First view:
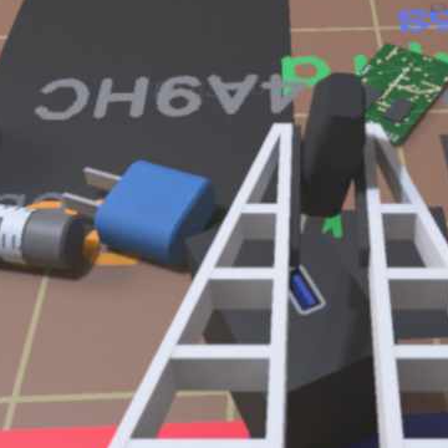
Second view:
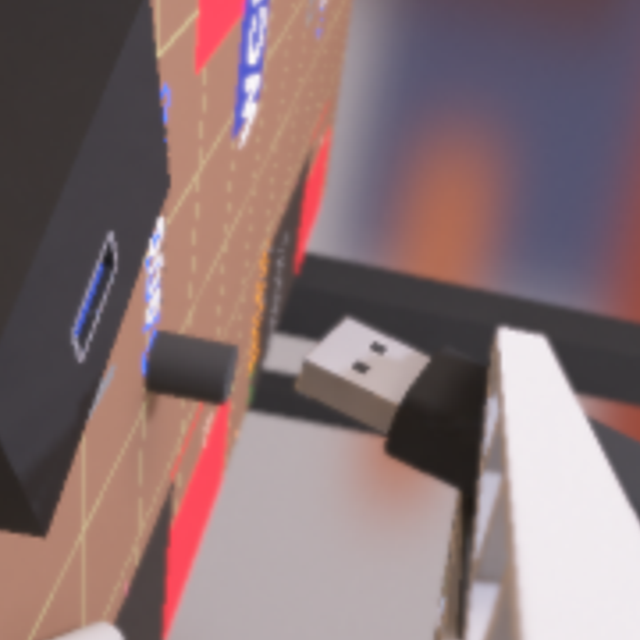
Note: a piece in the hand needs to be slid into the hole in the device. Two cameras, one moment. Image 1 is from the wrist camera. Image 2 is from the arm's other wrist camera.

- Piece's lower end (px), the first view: (311, 211)
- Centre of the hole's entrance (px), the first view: (300, 288)
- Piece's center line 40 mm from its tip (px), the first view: (340, 110)
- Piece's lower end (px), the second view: (320, 351)
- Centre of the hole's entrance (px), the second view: (95, 296)
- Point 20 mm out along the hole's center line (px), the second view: (277, 332)
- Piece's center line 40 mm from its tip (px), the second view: (627, 503)
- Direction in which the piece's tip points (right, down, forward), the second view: [-0.90, -0.44, 0.02]
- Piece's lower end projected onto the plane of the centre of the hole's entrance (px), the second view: (101, 307)
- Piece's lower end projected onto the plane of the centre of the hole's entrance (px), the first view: (311, 282)
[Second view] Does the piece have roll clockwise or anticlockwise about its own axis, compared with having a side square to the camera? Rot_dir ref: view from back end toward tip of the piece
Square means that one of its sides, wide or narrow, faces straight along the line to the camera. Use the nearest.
Anticlockwise
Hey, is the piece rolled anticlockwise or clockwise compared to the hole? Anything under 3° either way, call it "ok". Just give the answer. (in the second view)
Clockwise
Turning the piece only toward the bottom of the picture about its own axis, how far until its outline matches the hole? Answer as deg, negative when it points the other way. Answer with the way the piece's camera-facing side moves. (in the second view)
27
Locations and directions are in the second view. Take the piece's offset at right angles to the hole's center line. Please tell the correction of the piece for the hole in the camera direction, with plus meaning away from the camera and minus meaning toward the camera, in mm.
-3.1 mm
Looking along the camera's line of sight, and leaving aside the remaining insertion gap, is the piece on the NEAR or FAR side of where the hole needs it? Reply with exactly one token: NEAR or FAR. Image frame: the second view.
FAR
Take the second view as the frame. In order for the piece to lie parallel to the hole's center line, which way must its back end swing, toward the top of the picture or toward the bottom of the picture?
Up
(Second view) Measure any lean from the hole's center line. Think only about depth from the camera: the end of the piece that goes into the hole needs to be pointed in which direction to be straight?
Toward the camera
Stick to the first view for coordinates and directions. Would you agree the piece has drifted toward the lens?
No
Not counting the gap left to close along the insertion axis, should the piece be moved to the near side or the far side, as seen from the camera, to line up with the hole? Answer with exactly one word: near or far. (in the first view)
near
